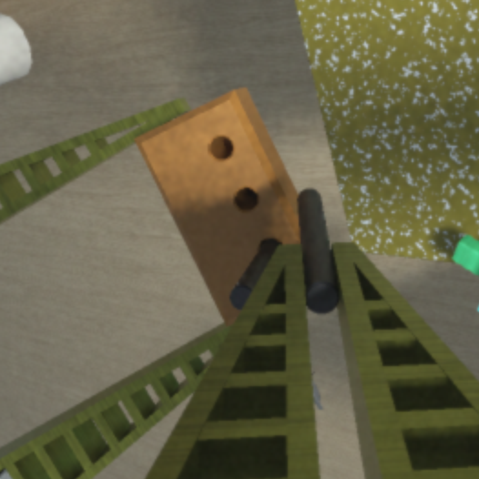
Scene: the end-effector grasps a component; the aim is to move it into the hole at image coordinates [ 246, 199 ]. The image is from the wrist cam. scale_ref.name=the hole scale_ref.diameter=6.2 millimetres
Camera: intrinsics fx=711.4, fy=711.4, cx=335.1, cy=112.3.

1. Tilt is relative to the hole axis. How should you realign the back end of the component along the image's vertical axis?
Tilt it up
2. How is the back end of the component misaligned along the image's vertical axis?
Tilted down
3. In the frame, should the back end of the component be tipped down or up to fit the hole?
up
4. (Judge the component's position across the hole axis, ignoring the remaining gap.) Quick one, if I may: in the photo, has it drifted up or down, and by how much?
Up, 4.8 mm
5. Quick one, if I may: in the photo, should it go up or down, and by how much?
Down, 4.8 mm
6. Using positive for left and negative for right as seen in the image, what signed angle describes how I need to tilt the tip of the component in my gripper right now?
-8°
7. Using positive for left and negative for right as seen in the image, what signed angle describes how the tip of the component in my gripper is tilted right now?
8°
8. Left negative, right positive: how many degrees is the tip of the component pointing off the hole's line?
-8°
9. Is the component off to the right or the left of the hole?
It's off to the right.
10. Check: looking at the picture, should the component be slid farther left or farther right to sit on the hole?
Farther left
